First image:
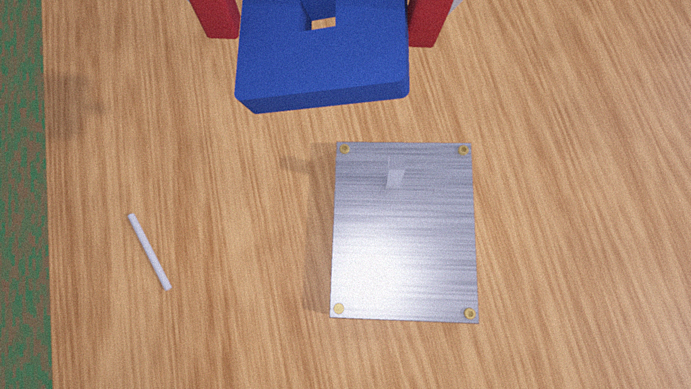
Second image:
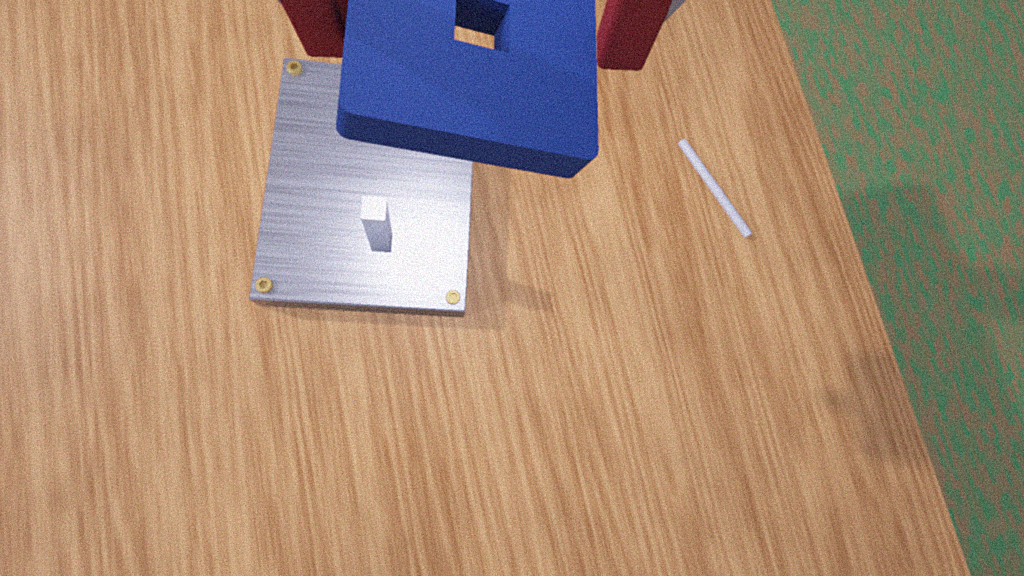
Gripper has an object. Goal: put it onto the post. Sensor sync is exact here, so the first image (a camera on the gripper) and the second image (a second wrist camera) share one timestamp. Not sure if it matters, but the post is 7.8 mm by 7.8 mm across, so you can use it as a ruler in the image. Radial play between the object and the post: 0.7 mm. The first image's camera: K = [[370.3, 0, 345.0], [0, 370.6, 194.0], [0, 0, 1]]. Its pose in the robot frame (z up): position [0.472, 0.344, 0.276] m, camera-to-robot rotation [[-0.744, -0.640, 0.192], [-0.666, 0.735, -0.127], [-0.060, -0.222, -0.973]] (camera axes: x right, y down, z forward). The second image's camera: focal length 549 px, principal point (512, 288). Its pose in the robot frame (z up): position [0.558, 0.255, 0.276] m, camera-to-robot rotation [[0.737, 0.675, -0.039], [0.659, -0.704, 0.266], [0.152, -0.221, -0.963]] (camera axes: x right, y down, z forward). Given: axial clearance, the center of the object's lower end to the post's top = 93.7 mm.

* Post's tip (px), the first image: (397, 162)
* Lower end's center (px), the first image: (327, 33)
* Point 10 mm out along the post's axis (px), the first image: (398, 155)
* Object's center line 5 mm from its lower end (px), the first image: (321, 21)
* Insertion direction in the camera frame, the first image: [0.06, 0.22, 0.97]
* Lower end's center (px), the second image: (468, 52)
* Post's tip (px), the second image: (373, 208)
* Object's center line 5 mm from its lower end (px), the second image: (477, 34)
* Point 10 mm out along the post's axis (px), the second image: (370, 196)
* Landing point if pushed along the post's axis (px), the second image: (447, 227)
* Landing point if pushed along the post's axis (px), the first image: (347, 152)
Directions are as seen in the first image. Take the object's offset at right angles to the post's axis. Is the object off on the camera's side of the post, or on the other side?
the other side
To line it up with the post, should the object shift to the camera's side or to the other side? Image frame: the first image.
the camera's side
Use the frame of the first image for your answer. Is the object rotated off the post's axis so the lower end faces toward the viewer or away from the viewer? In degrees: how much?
Away, 0.6 degrees
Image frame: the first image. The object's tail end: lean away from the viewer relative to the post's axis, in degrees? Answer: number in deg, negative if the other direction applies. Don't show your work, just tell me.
-0.6
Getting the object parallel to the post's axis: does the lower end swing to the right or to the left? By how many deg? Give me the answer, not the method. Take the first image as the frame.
Left, 11.7 degrees
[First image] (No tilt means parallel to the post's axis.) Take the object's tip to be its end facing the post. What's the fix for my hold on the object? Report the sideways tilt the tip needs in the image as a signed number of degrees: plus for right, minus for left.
-11.7°
